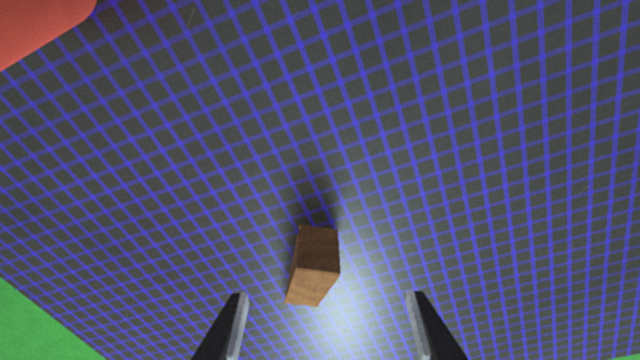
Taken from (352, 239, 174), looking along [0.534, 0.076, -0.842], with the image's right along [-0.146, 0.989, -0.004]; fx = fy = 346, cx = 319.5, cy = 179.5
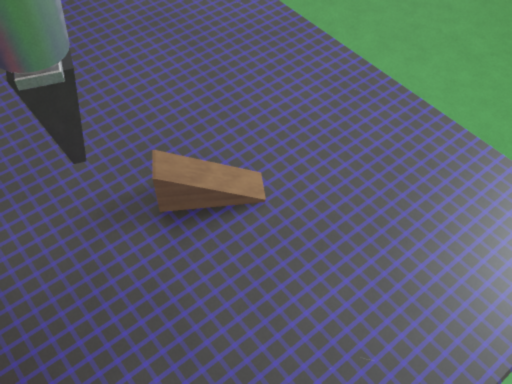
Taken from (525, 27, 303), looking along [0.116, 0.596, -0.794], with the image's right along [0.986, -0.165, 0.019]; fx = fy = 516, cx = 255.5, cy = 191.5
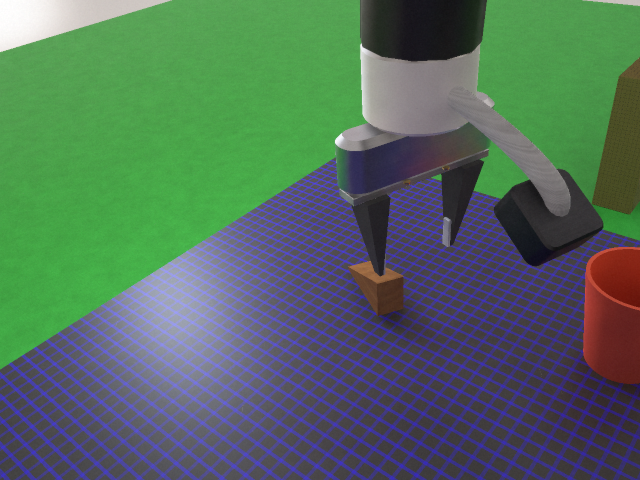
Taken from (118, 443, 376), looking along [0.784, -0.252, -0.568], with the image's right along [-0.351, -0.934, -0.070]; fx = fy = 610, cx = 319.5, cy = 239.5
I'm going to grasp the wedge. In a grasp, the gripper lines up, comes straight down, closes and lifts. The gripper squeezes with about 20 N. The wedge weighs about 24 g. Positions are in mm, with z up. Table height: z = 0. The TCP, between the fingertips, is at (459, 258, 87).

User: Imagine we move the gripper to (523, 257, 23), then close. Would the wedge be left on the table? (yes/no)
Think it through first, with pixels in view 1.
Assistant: Open fingertips: (261, 279) and (356, 278)
Their height above the table: 23 mm
Way in: clear.
The fingers overlap it by 7 mm from their tips.
Width at the pads: 26 mm
Once gripped, the pads press on it about 10° from head-on.
Weight: about 24 g
Center of mass: (311, 270), 3 mm horizontally from the middle of where it's gripped
The pads can hold that.
Answer: no

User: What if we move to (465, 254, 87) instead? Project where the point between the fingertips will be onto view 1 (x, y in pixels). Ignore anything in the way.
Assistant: (315, 305)

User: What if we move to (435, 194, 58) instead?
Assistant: (178, 183)

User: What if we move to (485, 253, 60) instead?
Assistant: (307, 285)

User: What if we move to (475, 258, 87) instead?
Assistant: (321, 323)

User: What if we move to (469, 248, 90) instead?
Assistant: (296, 318)

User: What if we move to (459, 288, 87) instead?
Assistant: (404, 304)

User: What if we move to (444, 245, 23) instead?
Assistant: (305, 172)
